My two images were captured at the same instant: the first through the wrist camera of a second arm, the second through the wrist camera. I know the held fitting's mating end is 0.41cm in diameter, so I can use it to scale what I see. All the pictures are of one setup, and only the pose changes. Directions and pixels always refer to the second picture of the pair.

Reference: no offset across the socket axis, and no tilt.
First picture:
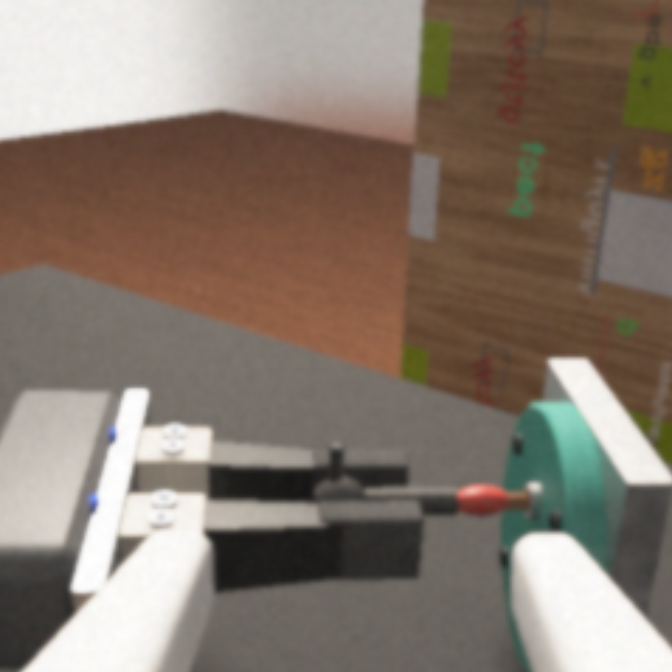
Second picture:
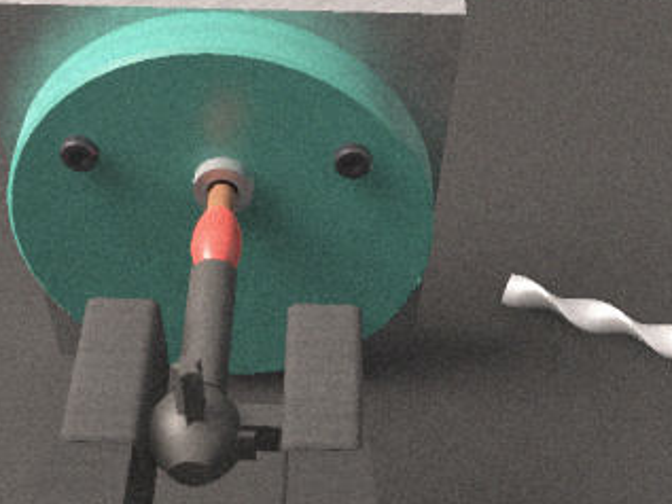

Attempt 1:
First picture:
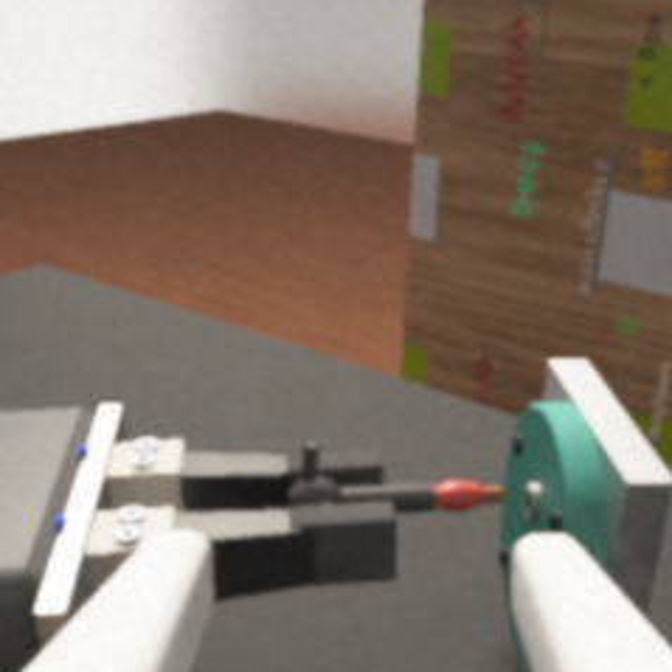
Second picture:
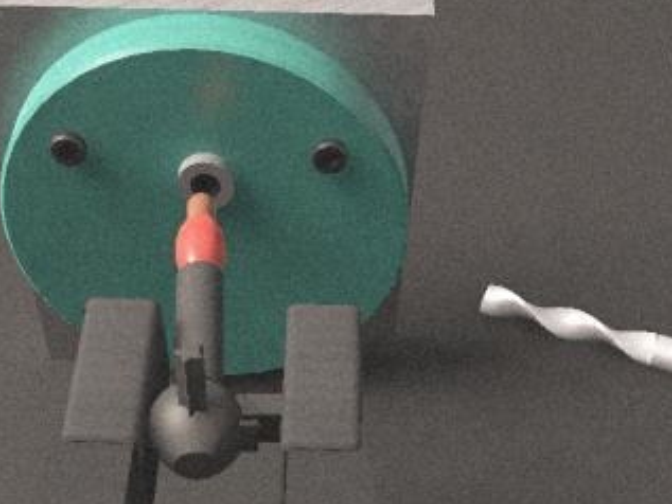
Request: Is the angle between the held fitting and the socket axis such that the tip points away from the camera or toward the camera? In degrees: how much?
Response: 1° away
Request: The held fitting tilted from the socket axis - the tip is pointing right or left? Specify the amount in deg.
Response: 4° left
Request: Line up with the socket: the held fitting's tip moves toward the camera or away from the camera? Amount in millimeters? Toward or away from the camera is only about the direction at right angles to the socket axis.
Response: 1.8 mm away
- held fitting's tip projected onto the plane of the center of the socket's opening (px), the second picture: (205, 176)
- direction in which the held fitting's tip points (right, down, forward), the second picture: [-0.04, -0.79, 0.61]
